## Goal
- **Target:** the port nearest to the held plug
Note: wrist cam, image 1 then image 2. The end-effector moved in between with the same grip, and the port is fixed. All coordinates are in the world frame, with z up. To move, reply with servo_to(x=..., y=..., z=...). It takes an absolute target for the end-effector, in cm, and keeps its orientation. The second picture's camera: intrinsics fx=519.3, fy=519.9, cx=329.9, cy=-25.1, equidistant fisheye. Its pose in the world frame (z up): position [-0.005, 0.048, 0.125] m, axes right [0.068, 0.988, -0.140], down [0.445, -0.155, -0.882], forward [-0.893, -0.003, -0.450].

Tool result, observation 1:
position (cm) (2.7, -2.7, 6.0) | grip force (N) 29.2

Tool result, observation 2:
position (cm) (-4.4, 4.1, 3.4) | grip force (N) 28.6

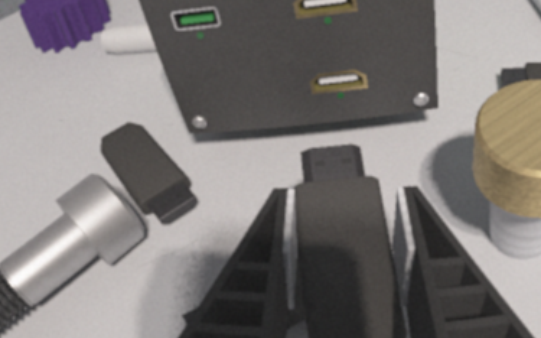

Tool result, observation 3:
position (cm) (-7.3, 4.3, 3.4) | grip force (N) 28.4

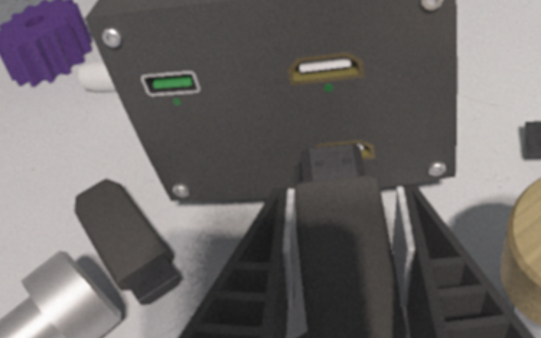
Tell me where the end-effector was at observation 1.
(2.7, -2.7, 6.0)

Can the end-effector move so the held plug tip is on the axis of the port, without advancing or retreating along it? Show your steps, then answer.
Now at (-7.3, 4.3, 3.4)
Move by (0.0, 0.1, -0.9)
x: -7.3 + 0.0 = -7.3
y: 4.3 + 0.1 = 4.4
z: 3.4 - 0.9 = 2.5
Answer: servo_to(x=-7.3, y=4.4, z=2.5)
